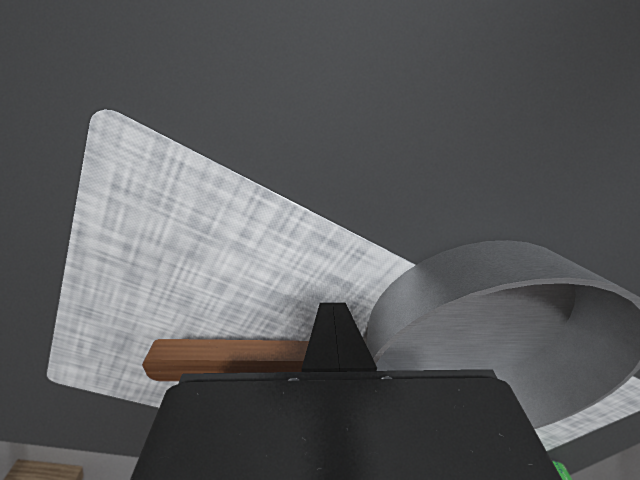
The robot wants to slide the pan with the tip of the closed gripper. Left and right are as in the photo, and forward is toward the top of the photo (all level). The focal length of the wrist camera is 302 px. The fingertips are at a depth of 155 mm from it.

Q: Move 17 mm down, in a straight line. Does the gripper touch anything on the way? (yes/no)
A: no

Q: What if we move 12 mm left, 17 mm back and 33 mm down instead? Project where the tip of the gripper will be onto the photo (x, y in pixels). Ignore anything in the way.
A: [309, 285]

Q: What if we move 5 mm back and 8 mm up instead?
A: [333, 322]

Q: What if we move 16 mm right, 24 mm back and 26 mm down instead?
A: [355, 300]
